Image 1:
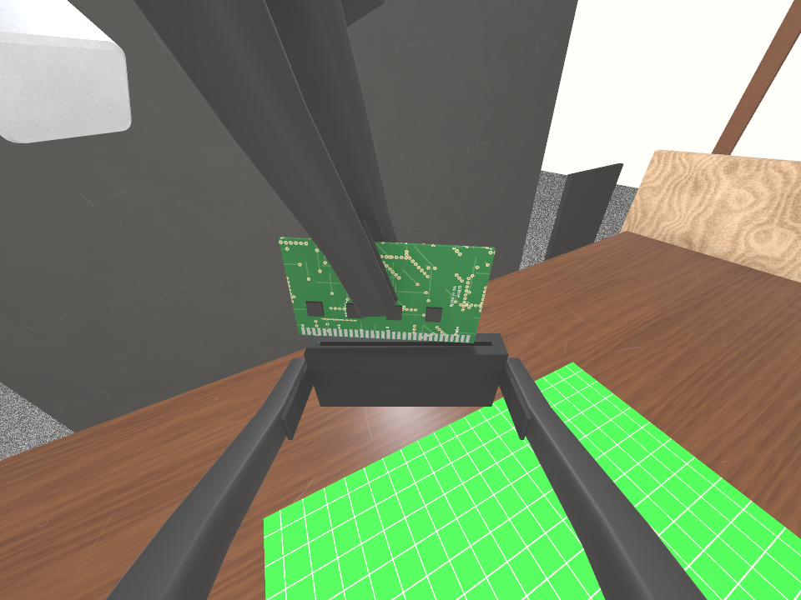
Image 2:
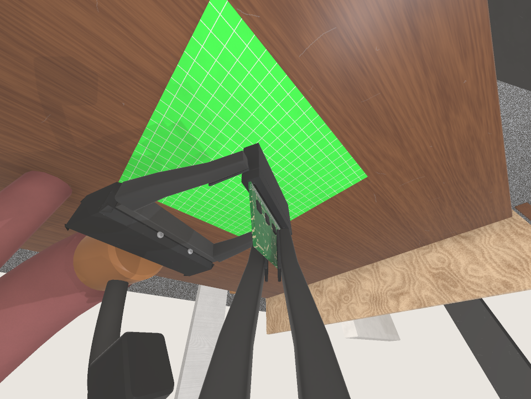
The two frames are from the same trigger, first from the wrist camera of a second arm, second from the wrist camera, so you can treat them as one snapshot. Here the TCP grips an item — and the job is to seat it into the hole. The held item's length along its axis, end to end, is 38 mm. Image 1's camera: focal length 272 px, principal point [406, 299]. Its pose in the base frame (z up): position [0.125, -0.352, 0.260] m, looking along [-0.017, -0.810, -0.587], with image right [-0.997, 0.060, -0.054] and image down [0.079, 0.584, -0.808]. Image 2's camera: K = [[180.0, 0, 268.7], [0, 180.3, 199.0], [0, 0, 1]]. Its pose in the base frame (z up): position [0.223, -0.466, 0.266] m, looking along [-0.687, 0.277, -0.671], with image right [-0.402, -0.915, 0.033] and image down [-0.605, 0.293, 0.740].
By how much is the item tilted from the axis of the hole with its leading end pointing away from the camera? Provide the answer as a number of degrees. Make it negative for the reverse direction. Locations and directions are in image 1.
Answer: -4
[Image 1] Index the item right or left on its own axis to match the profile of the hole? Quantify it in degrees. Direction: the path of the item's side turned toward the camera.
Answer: Right, 1°
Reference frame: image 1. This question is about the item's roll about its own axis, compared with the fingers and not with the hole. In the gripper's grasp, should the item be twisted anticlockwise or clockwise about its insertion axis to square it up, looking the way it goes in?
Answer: Clockwise
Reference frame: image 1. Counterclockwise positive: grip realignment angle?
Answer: -18°
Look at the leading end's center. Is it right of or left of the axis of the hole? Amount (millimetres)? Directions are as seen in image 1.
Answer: Left, 7.5 mm
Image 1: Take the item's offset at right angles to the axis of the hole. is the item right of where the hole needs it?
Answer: no
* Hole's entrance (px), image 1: [406, 343]
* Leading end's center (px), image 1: [386, 338]
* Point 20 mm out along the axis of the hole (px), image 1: [406, 302]
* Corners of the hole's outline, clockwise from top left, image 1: [323, 341], [488, 341], [490, 345], [322, 345]
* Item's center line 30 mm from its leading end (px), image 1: [387, 267]
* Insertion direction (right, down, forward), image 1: [0.00, 0.81, 0.59]
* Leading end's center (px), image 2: [268, 211]
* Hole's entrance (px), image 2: [271, 213]
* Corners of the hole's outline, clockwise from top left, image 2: [252, 186], [255, 185], [285, 233], [283, 233]
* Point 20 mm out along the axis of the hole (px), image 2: [273, 238]
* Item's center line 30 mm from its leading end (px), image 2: [274, 253]
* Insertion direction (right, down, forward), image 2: [-0.05, -0.77, 0.63]
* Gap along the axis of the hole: 3.0 mm
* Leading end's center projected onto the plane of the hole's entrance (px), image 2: [268, 208]
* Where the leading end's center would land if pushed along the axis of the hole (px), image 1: [386, 343]
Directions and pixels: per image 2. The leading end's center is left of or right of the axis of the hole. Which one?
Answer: Left
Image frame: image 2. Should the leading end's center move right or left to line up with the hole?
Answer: Right
